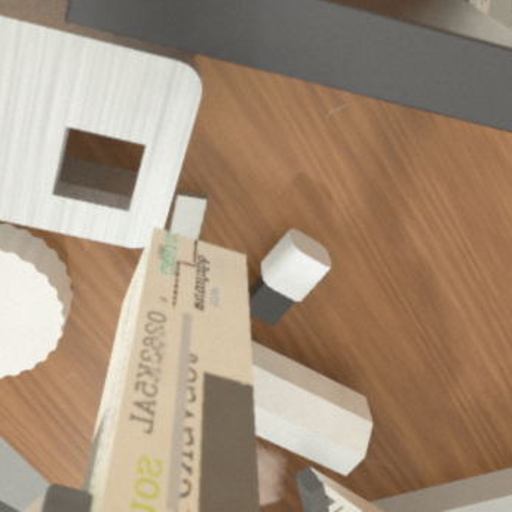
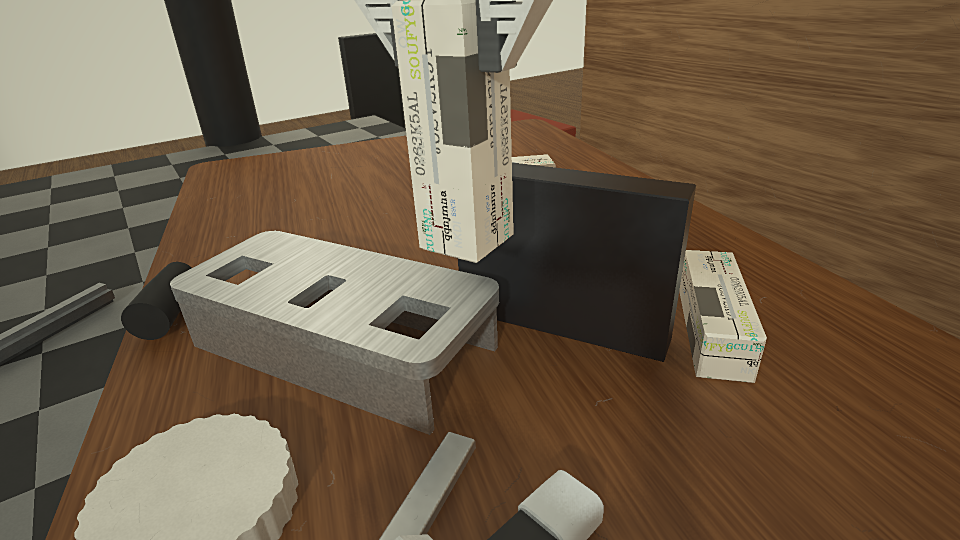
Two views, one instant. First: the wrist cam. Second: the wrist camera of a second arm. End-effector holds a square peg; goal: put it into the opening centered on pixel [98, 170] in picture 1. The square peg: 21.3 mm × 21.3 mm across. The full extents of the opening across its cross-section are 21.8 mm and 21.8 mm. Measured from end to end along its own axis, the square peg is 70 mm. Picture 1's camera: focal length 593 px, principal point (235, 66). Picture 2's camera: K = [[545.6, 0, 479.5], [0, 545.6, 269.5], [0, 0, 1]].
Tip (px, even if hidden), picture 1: (184, 275)
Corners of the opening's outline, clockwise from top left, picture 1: (65, 126), (146, 145), (129, 211), (51, 194)
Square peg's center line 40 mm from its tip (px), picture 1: (168, 443)
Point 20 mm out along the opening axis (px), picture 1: (82, 212)
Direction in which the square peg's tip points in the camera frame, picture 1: [-0.02, -0.34, 0.94]
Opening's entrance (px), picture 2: (410, 316)
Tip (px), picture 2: (467, 243)
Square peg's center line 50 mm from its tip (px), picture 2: (455, 77)
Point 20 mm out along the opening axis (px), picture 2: (404, 268)
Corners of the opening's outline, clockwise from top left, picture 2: (368, 324), (402, 295), (450, 307), (419, 339)
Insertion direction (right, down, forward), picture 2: [0.04, 0.87, 0.49]
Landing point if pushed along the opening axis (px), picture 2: (472, 333)
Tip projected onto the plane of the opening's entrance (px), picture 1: (190, 191)

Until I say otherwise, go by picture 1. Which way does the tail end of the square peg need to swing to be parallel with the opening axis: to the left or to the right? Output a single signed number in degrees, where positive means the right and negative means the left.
0.7

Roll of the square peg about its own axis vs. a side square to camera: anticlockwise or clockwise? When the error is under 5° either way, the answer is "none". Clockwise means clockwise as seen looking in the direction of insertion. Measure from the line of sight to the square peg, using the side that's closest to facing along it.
Clockwise

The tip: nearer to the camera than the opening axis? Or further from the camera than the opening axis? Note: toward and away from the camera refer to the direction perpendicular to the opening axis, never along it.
Further

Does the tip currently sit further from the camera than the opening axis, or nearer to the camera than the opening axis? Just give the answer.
Further

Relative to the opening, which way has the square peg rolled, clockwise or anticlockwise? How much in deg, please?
Clockwise, 5.3°

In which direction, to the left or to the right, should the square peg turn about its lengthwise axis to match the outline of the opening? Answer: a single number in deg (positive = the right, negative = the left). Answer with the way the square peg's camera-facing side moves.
-5.3

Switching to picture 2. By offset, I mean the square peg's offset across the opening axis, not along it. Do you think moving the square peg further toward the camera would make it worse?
Yes
